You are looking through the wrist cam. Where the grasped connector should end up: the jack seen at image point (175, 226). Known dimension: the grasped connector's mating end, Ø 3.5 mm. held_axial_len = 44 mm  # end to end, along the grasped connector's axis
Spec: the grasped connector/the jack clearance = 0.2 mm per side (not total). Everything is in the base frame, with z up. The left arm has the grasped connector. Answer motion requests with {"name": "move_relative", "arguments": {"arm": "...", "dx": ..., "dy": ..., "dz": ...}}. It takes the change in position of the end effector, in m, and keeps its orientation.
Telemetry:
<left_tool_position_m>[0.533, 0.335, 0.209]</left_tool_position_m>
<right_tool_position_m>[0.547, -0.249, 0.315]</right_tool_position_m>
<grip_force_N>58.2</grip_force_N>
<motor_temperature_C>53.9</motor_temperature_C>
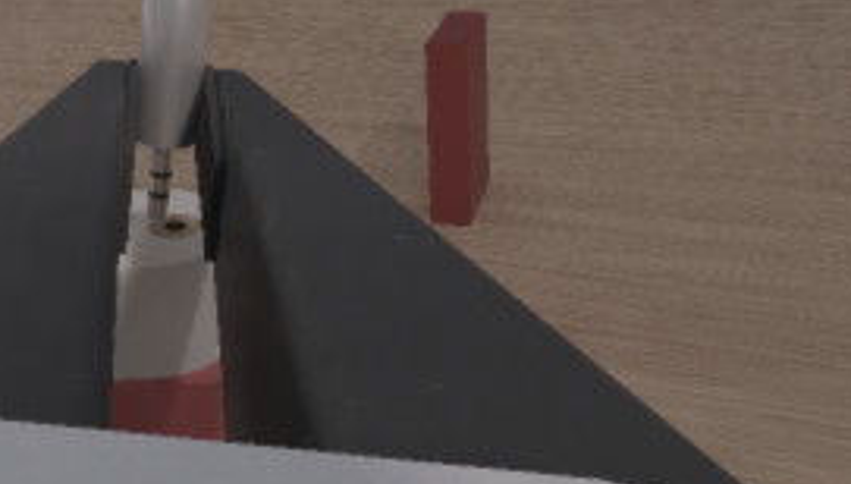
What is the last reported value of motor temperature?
53.9 C

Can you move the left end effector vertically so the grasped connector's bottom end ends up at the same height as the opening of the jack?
{"name": "move_relative", "arguments": {"arm": "left", "dx": 0.000, "dy": 0.000, "dz": -0.005}}
